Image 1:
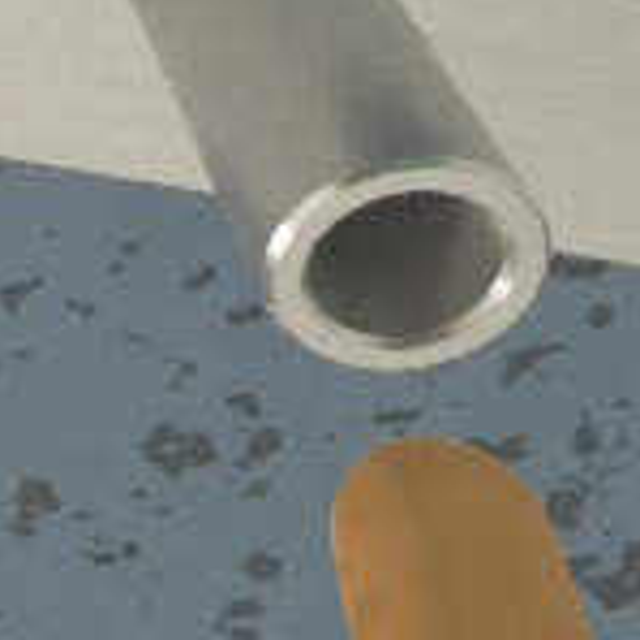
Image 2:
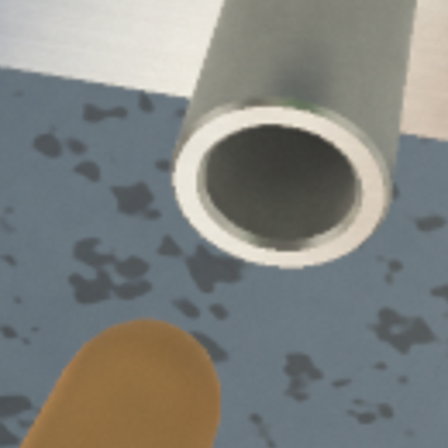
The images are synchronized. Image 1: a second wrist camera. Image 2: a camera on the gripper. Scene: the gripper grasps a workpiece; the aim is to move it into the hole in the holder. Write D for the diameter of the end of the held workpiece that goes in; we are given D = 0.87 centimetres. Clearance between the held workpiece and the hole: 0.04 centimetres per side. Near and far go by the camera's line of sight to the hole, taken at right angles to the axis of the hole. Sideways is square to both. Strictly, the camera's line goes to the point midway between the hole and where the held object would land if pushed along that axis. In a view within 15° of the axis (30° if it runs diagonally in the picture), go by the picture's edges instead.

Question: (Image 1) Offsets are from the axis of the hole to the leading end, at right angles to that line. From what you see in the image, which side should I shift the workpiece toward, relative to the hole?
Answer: The right
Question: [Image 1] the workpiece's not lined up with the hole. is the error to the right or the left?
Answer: to the left
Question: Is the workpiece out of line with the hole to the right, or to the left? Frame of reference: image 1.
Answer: left
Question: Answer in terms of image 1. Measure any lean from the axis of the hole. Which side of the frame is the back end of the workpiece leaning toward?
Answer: Left
